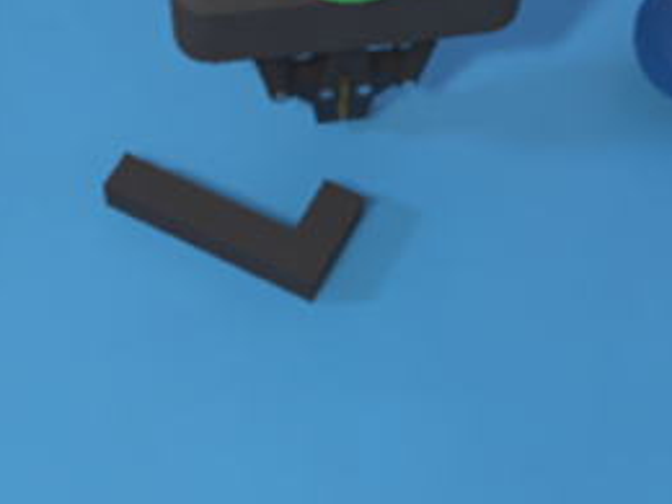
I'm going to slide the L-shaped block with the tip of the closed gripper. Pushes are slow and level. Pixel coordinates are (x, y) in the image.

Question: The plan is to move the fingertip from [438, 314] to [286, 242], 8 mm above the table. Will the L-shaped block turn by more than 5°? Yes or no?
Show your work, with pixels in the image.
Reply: In the image, it goes mostly left.
The center of mass is at [242, 225].
The push's line passes through the center of mass.
Pushing left, through the center of mass, slides it with almost no turn.
Answer: No
